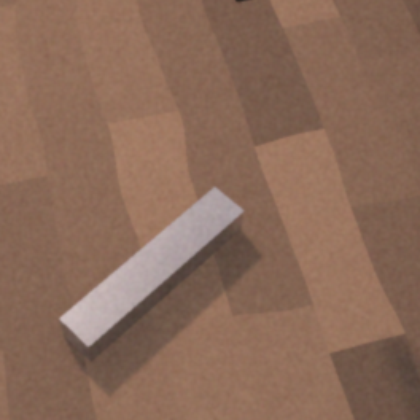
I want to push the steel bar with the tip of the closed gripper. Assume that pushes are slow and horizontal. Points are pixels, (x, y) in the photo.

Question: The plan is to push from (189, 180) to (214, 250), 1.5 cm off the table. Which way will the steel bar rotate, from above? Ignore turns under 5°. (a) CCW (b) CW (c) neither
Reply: b
